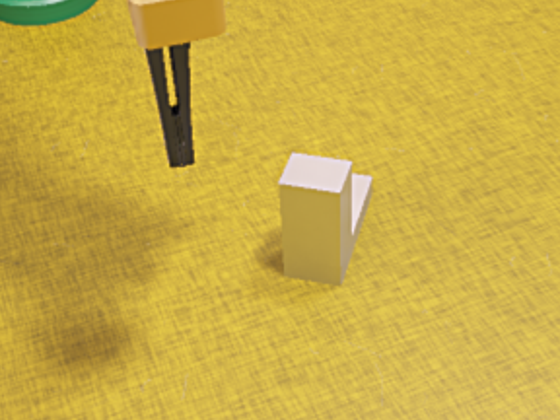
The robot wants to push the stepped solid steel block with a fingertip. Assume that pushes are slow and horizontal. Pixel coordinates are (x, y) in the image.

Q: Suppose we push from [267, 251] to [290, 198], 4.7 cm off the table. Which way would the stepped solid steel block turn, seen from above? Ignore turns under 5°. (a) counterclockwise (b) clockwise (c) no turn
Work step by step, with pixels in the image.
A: In the image, it goes mostly up.
The center of mass is at [323, 217]. Projected to the push's height, it's at [322, 187].
The push's line passes left of the center of mass.
Pushing up, left of the center of mass, turns it clockwise.
Answer: b
